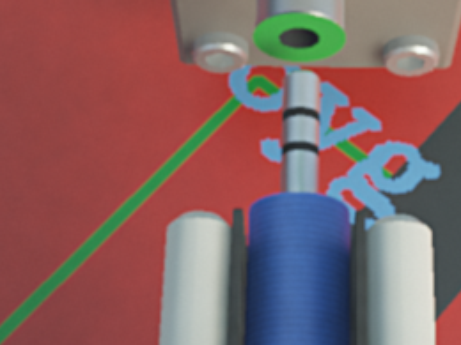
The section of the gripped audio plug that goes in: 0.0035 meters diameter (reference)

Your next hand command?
It's lined up and straight, so slide it straight in.
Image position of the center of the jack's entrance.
[299, 38]
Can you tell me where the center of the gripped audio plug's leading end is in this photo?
[301, 75]
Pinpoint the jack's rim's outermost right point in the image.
[320, 38]
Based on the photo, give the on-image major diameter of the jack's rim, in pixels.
42 px
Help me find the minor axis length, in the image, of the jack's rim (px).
22 px
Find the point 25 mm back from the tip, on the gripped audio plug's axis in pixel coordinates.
[297, 331]
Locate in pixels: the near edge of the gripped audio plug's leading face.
[301, 69]
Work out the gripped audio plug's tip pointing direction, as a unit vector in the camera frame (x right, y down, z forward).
[0.02, -0.90, 0.44]
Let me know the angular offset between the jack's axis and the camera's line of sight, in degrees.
59°
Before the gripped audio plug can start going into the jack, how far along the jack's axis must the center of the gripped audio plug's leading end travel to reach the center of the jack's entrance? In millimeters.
4 mm
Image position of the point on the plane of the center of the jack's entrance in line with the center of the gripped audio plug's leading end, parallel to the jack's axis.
[302, 37]
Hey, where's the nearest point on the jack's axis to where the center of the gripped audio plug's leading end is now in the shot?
[298, 76]
